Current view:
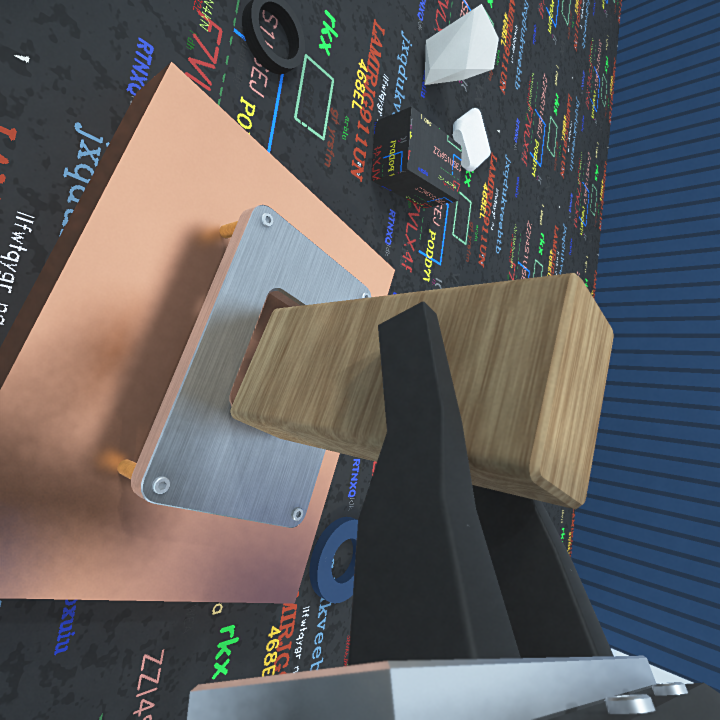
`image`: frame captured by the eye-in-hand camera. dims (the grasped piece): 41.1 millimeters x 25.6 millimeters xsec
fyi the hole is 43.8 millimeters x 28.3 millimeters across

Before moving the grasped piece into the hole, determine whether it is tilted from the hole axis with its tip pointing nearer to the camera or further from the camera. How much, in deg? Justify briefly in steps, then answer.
Tip at (279, 374)
50 mm back along its center line: (383, 380)
If it were straight, that would be at (390, 384)
The difference has a component of 6.9 px nearer to the camera
At about 2.25 px/mm, that's 6.9 / 2.25 = 3.1 mm
Its tail end leans asin(3.1 / 50) = 4° that way, so its tip points further from the camera
=> Further, 4°

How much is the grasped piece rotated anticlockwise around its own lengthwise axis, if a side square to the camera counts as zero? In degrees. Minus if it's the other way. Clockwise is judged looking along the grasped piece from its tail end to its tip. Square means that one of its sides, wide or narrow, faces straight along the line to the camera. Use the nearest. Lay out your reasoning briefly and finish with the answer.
Across its tip, its midline runs from (258, 425) to (298, 326)
Square to the camera, that would run from (275, 428) to (282, 319)
So it's rolled about 22° clockwise
=> -22

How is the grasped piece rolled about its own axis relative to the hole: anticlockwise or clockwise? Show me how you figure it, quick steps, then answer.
Across its tip, its midline runs from (258, 425) to (298, 326)
Matched to the hole, that would run from (260, 426) to (296, 324)
So it's rolled about 3° clockwise
=> Clockwise

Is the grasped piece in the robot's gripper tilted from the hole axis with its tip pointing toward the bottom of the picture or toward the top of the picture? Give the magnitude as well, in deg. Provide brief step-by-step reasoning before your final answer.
Tip at (279, 374)
50 mm back along its center line: (383, 380)
If it were straight, that would be at (390, 384)
The difference has a component of 3.8 px toward the top of the picture
At about 3.61 px/mm, that's 3.8 / 3.61 = 1.1 mm
Its tail end leans asin(1.1 / 50) = 1° that way, so its tip points toward the bottom of the picture
=> Down, 1°

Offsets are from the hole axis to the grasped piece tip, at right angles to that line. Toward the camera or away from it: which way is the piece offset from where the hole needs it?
Toward

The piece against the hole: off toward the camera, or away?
toward the camera
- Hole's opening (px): (282, 359)
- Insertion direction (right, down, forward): [-0.74, -0.03, 0.68]
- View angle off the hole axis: 38°

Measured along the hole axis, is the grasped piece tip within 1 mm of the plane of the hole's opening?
Yes
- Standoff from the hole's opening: 1.0 mm
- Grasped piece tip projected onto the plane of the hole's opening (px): (277, 373)
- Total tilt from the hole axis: 4°
